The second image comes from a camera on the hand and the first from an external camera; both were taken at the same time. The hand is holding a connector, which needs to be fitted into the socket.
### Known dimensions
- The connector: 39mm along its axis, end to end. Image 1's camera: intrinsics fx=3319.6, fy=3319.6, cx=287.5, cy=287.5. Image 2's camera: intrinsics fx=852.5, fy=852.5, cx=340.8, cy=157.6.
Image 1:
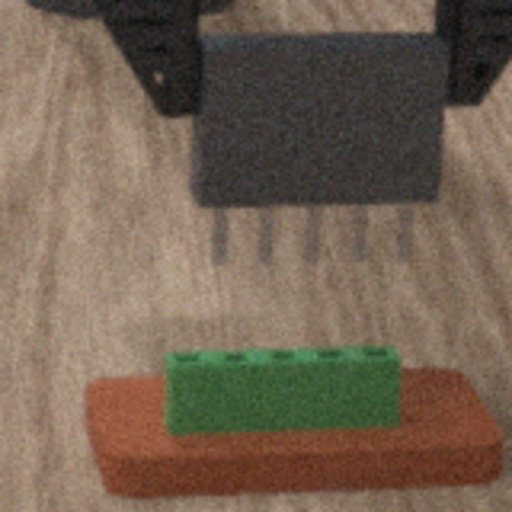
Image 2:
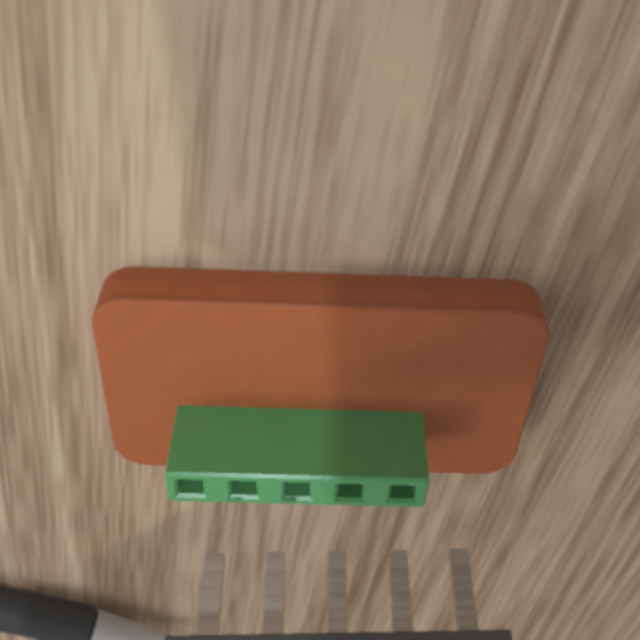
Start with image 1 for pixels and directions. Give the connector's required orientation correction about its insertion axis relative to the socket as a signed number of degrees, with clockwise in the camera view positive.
3°
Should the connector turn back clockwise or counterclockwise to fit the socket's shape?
clockwise
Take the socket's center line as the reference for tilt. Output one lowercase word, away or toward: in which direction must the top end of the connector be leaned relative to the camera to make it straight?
away
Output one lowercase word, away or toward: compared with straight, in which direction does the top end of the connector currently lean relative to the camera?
toward
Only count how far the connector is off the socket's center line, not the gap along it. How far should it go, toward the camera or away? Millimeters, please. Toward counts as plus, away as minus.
+8.5 mm
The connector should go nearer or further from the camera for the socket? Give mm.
Nearer, 8.5 mm.
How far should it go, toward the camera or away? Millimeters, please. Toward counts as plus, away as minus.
+8.5 mm
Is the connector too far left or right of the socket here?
right
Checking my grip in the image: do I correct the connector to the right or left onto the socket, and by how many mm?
Left, 4.2 mm
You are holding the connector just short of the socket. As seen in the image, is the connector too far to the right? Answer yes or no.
Yes
